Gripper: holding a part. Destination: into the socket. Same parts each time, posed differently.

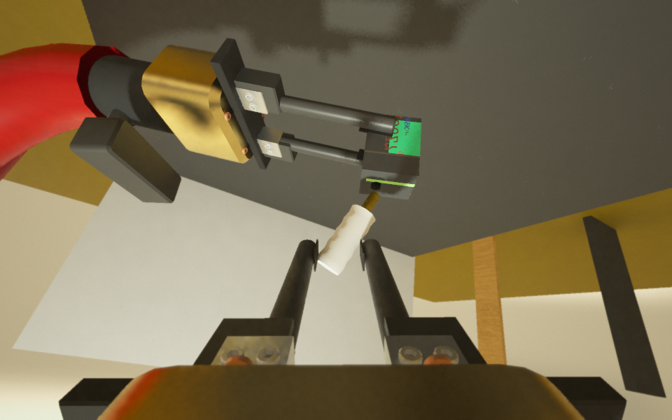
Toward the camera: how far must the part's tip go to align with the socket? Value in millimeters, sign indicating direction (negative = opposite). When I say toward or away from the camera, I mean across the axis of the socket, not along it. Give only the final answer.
-7.7

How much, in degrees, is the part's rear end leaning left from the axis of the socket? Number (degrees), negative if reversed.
24.9

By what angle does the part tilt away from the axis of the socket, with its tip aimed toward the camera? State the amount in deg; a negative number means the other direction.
3.9

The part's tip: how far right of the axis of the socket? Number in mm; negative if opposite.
0.4

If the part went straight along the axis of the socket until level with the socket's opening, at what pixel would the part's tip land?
(377, 179)

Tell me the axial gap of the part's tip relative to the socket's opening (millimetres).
11.1 mm

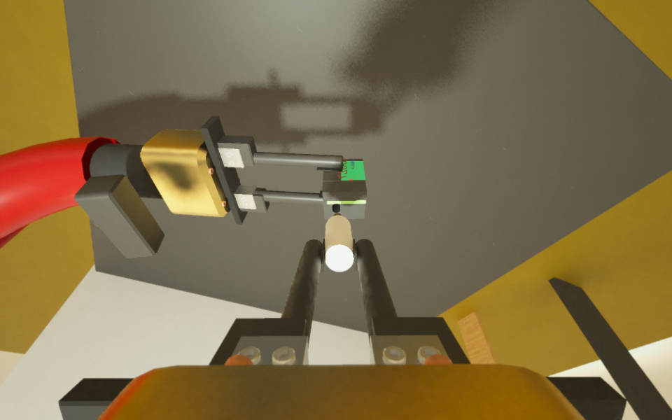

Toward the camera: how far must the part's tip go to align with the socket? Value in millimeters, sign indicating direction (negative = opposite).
-13.1

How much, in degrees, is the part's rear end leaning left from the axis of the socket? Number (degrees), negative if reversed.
-0.4

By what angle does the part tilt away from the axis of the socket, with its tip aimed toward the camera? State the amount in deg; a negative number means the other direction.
-21.9

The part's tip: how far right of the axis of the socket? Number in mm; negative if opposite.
1.0

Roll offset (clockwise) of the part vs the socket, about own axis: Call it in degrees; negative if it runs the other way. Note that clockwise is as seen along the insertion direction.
-5.7

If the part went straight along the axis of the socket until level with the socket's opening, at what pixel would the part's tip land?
(337, 194)

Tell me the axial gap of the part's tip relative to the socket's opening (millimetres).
25.1 mm

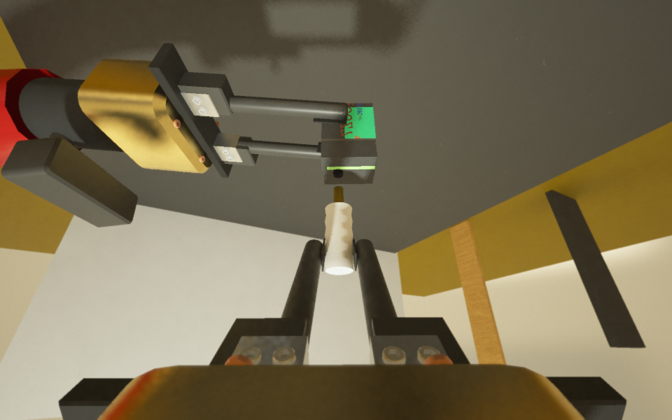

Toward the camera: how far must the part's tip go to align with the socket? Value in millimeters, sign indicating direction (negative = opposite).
0.1

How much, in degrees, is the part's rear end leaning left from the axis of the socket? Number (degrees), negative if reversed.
-0.1

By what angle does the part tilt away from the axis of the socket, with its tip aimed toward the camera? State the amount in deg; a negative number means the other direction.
0.0

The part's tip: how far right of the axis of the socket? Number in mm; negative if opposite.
0.0

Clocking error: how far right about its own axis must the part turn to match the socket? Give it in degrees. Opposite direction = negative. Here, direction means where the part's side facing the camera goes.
0.0

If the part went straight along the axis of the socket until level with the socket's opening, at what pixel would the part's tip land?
(338, 173)

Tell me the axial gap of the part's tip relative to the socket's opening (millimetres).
11.9 mm

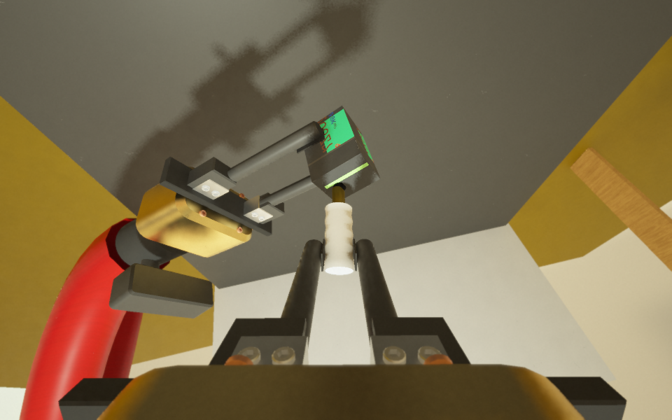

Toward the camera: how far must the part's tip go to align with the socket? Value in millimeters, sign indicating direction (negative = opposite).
0.6

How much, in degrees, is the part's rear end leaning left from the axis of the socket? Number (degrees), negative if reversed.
13.7

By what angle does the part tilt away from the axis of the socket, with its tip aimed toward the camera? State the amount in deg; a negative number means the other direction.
5.1

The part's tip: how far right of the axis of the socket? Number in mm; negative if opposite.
-1.2

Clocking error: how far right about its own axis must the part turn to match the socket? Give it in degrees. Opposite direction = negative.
-2.8

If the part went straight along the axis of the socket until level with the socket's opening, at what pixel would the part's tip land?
(338, 188)

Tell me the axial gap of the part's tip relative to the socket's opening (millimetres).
1.4 mm

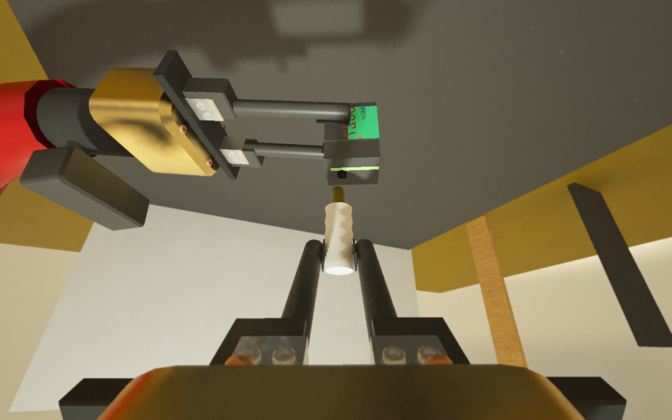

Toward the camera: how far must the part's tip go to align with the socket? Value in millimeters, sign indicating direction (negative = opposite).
0.7

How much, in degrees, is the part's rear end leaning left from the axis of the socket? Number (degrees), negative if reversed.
-0.6

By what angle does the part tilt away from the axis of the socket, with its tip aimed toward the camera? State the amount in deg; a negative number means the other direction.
-0.7

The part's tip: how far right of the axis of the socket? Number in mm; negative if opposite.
-2.2

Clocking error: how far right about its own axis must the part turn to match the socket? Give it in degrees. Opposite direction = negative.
12.3

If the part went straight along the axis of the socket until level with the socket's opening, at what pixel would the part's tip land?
(338, 175)

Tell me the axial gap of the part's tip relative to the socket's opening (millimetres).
10.6 mm

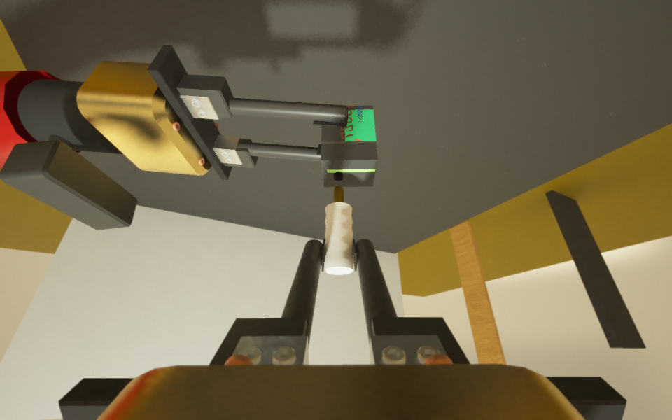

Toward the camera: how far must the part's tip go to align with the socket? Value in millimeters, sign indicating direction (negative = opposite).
0.0

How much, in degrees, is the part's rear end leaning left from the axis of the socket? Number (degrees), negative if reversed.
0.0

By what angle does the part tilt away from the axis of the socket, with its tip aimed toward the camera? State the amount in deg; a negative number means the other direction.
0.0

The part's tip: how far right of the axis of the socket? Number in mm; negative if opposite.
0.0

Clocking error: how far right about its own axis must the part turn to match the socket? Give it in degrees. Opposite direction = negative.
0.0

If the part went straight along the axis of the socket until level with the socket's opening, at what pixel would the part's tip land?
(338, 176)

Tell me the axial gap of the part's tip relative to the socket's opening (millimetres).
9.8 mm

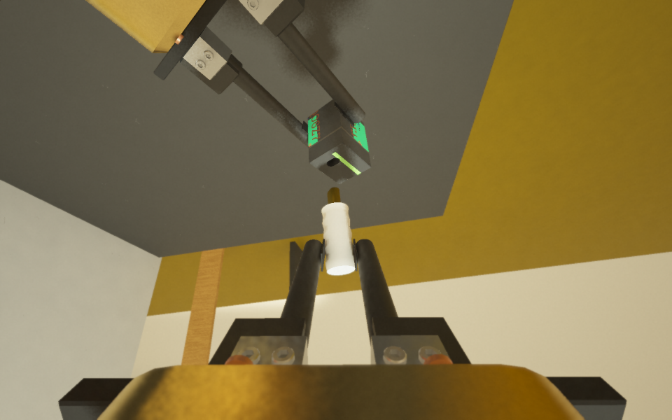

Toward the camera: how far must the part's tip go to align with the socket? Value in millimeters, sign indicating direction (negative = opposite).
-2.3

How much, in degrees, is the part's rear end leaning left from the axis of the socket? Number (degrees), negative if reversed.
-1.0

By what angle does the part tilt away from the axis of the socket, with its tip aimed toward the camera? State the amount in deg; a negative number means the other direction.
1.2

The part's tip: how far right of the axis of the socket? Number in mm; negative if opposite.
-1.6

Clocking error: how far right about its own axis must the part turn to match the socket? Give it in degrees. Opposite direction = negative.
26.5

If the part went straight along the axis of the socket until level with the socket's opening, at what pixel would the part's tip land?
(330, 160)

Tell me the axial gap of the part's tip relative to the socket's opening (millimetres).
24.5 mm

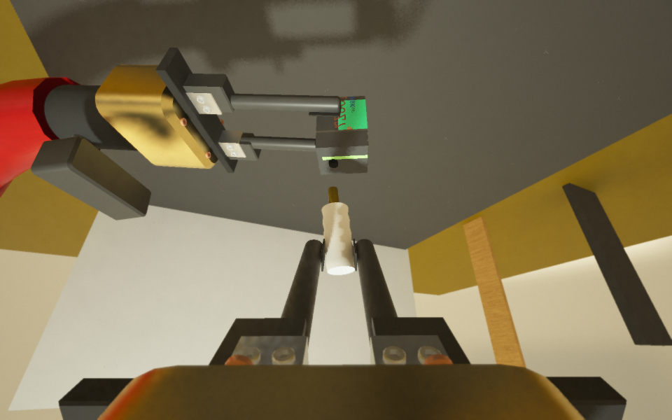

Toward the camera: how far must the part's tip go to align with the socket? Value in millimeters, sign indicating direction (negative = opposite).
-4.7

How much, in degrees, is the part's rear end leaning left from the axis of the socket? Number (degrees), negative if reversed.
-5.0

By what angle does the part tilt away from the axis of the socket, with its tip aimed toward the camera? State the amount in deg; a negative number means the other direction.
-0.6

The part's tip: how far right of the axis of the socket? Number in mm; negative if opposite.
-0.2

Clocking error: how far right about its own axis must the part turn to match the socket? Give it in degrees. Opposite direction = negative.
2.0

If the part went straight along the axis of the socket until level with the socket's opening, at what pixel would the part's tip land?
(333, 159)

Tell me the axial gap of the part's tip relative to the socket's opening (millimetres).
23.6 mm
